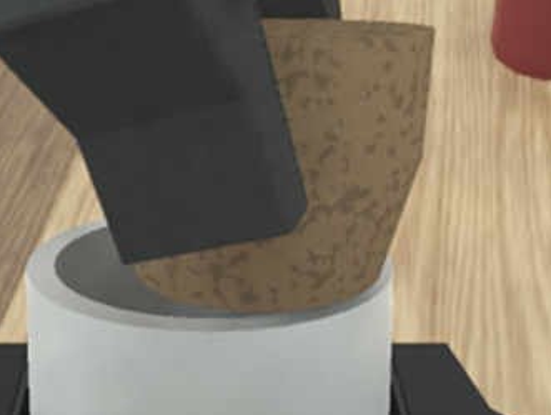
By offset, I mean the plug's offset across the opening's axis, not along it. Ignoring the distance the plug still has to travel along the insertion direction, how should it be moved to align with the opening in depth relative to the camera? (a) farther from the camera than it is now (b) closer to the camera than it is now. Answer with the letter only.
a

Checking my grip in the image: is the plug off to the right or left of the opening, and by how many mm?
Right, 4.9 mm

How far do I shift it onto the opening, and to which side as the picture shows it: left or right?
4.9 mm to the left
